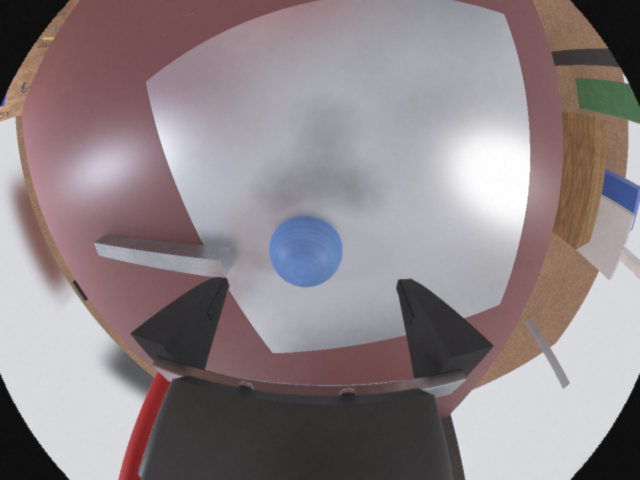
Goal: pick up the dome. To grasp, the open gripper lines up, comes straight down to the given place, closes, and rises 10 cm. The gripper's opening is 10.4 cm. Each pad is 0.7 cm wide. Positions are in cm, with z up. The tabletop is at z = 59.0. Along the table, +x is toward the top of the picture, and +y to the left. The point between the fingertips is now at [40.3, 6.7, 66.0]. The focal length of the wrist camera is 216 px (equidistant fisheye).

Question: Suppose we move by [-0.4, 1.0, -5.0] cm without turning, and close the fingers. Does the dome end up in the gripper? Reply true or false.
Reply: false

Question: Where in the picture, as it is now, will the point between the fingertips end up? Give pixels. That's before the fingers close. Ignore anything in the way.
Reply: [302, 246]

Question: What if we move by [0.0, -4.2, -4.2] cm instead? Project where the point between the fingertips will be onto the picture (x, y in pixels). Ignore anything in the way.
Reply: [369, 248]

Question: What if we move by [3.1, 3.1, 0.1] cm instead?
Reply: [248, 238]
